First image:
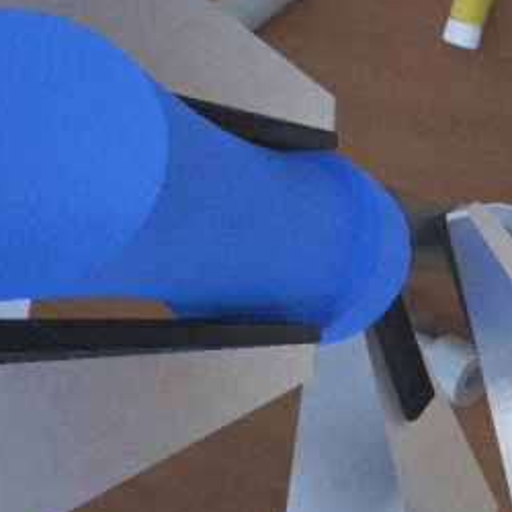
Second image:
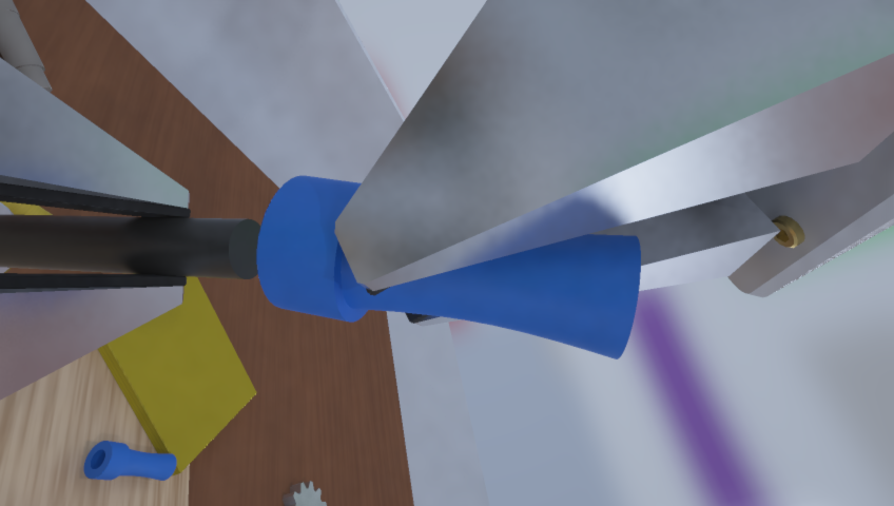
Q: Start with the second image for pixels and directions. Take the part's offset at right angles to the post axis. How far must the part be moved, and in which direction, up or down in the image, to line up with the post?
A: 1 mm down

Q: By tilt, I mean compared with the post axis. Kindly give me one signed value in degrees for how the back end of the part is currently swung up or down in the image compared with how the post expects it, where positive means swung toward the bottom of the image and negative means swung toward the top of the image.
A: +7°

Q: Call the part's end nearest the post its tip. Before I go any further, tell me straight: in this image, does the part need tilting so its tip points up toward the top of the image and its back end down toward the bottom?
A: No

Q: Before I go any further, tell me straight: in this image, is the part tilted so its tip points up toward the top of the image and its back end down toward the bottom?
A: Yes

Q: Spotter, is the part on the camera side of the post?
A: Yes
